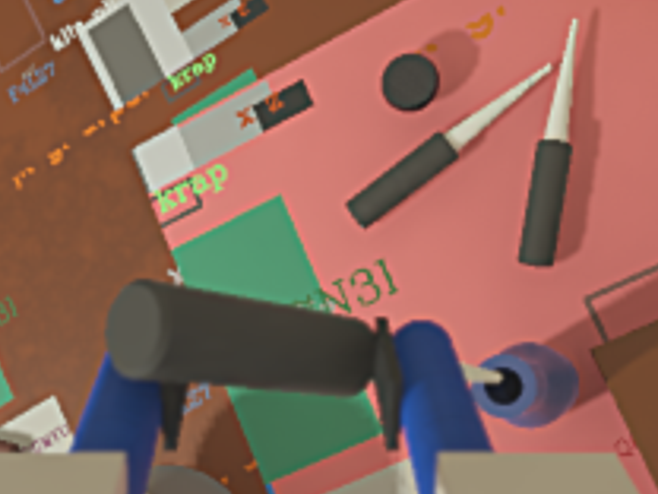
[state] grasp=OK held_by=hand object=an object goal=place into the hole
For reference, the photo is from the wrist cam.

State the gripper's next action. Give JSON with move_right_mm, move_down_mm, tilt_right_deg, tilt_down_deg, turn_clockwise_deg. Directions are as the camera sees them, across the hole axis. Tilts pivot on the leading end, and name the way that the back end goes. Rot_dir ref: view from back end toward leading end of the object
{"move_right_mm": -2.8, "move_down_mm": 2.0, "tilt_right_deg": 25, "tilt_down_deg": 4, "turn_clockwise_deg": 0}
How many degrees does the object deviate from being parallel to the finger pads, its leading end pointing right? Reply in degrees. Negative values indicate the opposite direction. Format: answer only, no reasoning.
+42
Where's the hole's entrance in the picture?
[503, 386]
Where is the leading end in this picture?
[497, 377]
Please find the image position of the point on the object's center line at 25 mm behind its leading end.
[427, 367]
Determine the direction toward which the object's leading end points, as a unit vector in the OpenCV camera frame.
[0.67, 0.13, 0.73]
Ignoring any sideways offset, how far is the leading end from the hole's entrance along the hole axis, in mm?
Unclear when looking along the axis: roughly 25 to 51 mm. A side view would help.
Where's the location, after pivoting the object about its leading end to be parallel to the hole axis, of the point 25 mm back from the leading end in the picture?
[483, 376]
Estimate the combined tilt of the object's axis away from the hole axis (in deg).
25
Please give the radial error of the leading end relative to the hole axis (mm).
3.4
